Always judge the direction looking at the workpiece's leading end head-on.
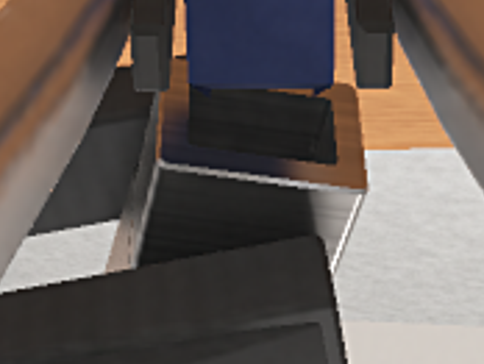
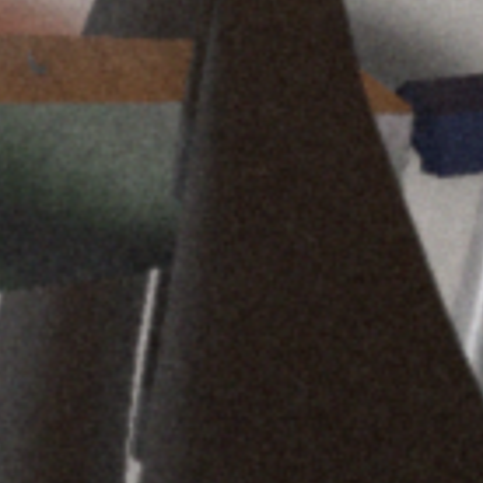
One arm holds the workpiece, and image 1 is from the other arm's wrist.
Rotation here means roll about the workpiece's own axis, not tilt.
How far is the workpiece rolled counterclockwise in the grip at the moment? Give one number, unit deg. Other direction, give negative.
-6.7
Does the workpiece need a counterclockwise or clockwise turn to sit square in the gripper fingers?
Counterclockwise
